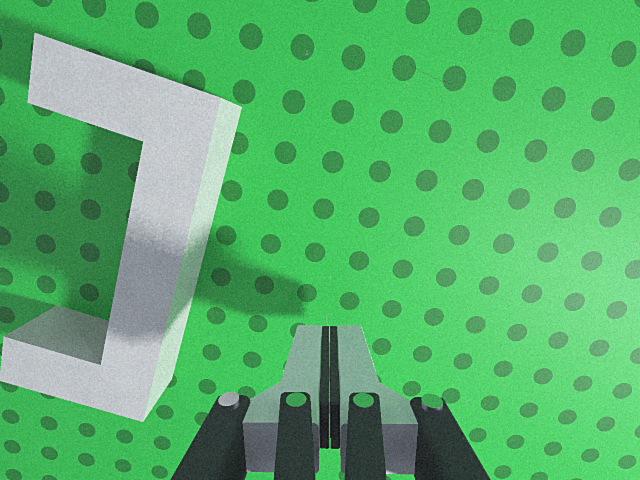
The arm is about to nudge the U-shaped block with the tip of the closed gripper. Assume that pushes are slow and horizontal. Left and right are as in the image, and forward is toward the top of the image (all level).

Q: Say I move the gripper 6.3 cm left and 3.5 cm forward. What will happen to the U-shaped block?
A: It slides, and turns counterclockwise by about 20° (seen from above).

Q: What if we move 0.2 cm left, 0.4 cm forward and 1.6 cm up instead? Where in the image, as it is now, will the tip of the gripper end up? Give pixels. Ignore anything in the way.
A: [323, 362]
